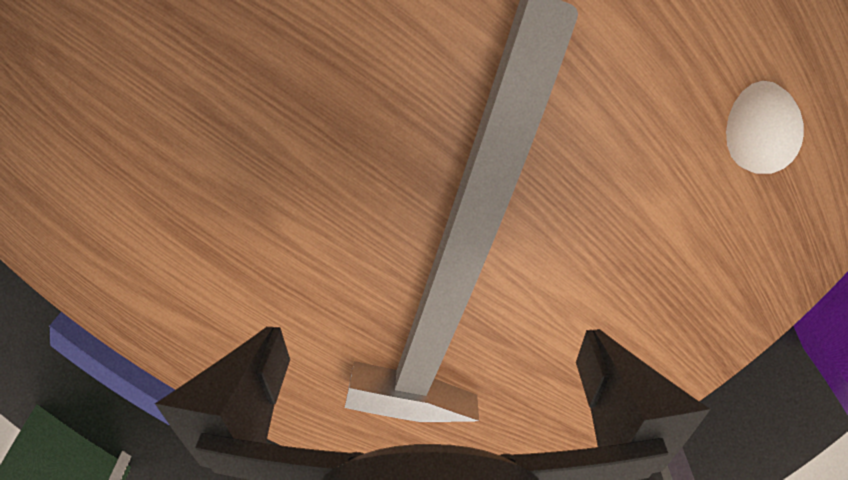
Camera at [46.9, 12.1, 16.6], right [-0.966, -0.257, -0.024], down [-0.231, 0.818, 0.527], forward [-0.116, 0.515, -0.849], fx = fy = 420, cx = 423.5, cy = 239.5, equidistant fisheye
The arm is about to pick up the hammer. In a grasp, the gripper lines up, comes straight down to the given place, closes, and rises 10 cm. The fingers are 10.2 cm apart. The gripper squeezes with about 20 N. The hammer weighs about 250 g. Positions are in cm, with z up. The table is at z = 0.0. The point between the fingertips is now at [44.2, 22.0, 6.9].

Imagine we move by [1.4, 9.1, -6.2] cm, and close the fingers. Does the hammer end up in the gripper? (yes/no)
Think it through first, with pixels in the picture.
Open fingertips: [284, 364] and [456, 370]
Their height above the table: 0.8 cm
Way in: clear.
The fingers overlap it by 1.3 cm from their tips.
Width at the pads: 4.5 cm
Once gripped, the pads press on it head-on.
Weight: about 250 g
Center of mass: [409, 378], 1.0 cm horizontally from the middle of where it's gripped
The pads can hold that.
Answer: yes
